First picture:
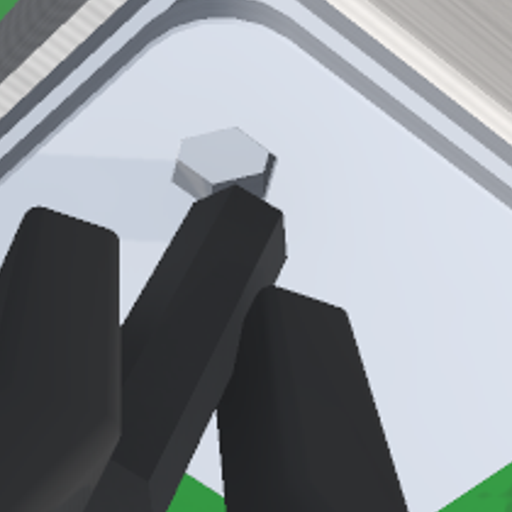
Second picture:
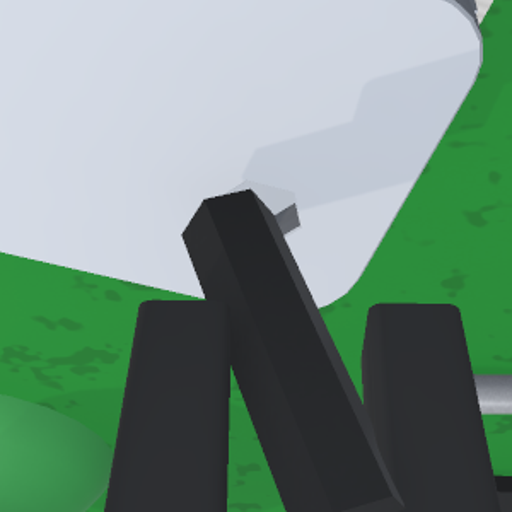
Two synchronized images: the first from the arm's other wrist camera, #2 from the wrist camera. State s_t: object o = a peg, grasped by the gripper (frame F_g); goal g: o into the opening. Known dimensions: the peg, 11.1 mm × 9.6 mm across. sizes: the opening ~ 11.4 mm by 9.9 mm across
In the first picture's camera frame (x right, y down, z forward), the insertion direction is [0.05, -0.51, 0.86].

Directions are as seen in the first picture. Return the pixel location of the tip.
[240, 230]
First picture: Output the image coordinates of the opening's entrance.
[223, 170]
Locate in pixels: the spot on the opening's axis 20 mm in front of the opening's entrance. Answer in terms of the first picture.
[220, 308]
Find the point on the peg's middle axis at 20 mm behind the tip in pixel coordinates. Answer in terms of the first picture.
[177, 349]
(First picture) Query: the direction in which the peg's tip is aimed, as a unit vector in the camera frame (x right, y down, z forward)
[0.34, -0.39, 0.86]
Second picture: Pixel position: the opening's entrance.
[256, 215]
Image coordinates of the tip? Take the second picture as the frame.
[227, 224]
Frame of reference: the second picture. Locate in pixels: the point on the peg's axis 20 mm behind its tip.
[285, 359]
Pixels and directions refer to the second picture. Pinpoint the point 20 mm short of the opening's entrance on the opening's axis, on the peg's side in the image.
[256, 352]
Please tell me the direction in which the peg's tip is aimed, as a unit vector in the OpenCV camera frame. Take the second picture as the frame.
[-0.31, -0.54, 0.78]
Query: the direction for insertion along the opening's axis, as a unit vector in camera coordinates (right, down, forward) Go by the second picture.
[0.00, -0.58, 0.81]
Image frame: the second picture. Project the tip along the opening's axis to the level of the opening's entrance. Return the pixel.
[228, 197]
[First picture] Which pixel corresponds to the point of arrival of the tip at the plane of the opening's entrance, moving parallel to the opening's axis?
[240, 201]
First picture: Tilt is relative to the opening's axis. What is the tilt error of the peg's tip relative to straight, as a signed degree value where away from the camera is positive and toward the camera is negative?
+6.5°
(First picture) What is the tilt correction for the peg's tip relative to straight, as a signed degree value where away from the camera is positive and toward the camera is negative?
-6.5°
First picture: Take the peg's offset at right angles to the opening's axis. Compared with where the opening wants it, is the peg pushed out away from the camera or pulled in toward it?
Pushed out
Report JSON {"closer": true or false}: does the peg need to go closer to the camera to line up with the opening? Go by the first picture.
{"closer": true}
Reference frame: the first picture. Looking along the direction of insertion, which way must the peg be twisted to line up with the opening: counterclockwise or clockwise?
clockwise
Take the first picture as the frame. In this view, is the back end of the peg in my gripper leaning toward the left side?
Yes
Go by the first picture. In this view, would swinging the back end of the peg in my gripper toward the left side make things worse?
Yes
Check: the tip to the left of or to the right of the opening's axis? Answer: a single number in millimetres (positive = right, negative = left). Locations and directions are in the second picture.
-3.3
